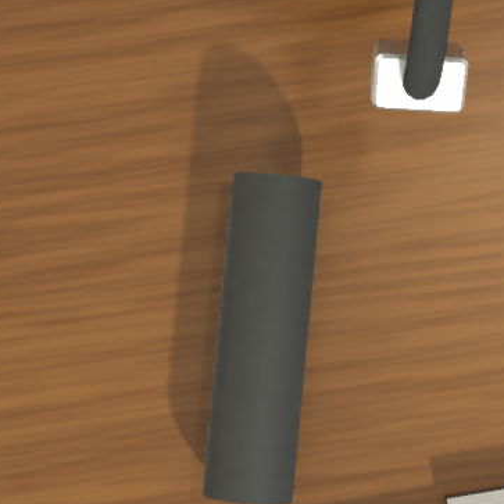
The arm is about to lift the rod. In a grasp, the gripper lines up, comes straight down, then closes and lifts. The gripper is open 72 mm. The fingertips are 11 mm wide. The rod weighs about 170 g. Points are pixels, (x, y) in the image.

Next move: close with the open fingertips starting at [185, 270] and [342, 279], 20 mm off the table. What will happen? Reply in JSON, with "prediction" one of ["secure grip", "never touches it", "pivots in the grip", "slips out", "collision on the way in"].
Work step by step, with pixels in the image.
Way in: clear.
The fingers overlap it by 22 mm from their tips.
Width at the pads: 40 mm
Once gripped, the pads press on it head-on.
Weight: about 170 g
Center of mass: [262, 337], 29 mm horizontally from the middle of where it's gripped
The pads can hold that.
Answer: {"prediction": "secure grip"}
